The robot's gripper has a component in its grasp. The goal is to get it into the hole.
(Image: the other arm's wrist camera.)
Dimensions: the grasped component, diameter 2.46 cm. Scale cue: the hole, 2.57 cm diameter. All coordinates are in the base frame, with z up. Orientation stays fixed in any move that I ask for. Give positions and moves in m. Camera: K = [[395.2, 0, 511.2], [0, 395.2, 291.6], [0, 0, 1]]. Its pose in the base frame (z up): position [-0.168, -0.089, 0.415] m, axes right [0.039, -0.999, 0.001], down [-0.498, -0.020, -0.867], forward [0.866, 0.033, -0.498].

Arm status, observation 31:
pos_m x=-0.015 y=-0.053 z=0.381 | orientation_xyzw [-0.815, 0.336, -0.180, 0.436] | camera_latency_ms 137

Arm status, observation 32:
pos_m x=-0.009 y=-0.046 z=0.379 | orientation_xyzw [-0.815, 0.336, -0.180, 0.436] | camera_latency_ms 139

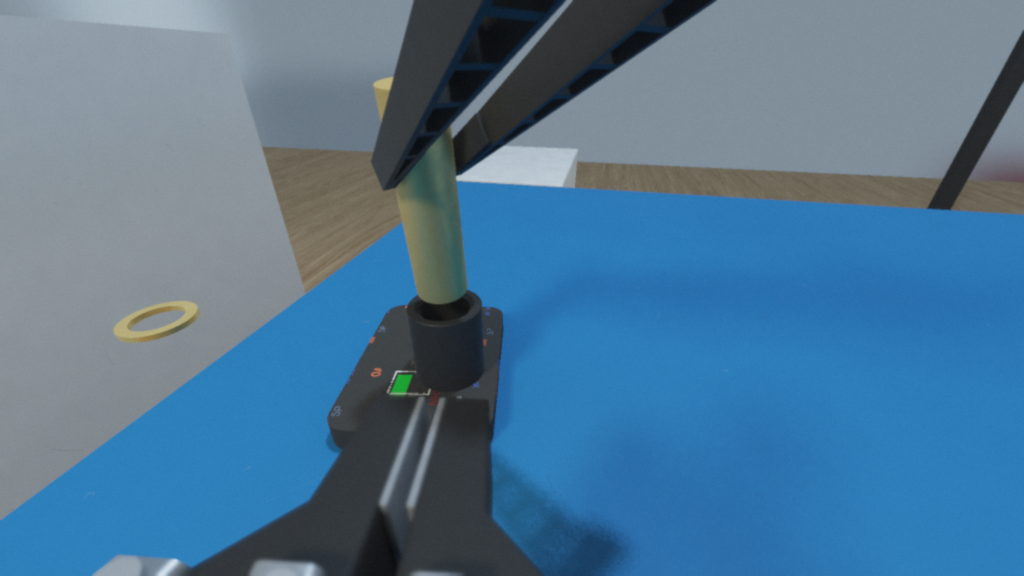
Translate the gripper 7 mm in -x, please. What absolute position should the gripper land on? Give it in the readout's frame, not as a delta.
x=-0.016 y=-0.046 z=0.379
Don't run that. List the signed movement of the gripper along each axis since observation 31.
x=0.006 y=0.007 z=-0.002
